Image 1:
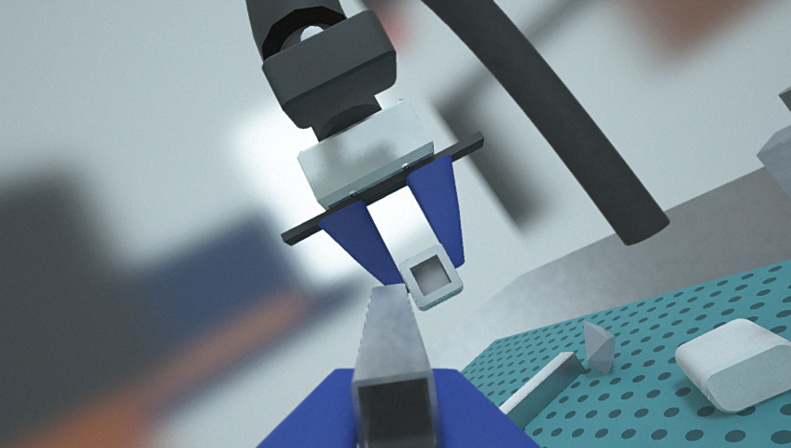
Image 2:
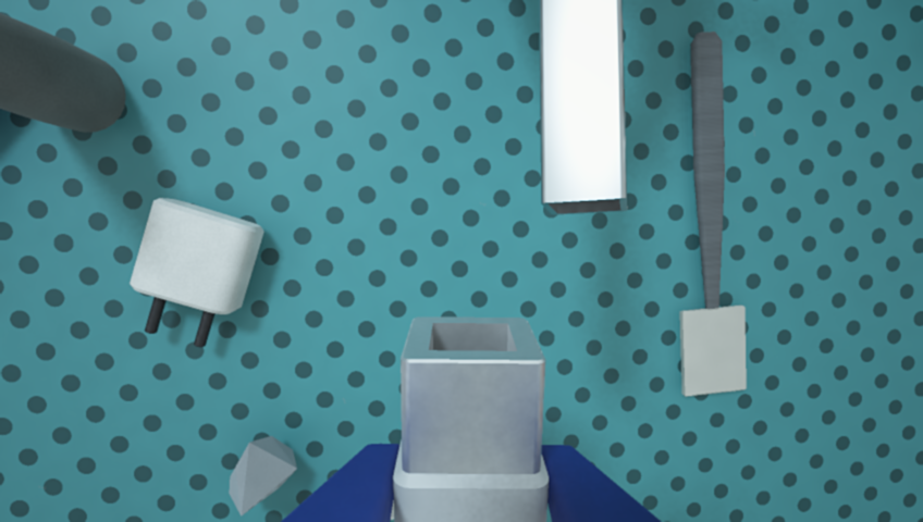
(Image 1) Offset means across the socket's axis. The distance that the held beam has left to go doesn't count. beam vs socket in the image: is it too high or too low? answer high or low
low
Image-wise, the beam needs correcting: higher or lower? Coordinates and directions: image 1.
Higher
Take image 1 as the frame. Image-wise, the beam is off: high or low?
Low
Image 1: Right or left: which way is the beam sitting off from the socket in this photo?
left
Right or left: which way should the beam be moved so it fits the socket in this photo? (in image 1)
right
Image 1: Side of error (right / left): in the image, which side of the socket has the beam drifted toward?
Left
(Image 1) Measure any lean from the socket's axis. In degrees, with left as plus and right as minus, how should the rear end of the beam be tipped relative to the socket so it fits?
+7°
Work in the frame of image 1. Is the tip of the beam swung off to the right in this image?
No.
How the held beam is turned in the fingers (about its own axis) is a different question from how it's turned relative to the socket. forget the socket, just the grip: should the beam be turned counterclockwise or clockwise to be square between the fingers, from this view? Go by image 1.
clockwise
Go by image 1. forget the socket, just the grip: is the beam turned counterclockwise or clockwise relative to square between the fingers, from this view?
counterclockwise
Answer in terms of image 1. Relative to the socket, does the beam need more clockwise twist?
No.
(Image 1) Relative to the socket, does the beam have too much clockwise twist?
Yes.
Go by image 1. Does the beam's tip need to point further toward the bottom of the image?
Yes
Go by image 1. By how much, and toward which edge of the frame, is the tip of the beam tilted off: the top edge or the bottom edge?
12° toward the top edge
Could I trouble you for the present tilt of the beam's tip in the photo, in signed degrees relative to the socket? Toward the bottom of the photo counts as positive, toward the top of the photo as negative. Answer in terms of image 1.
-12°
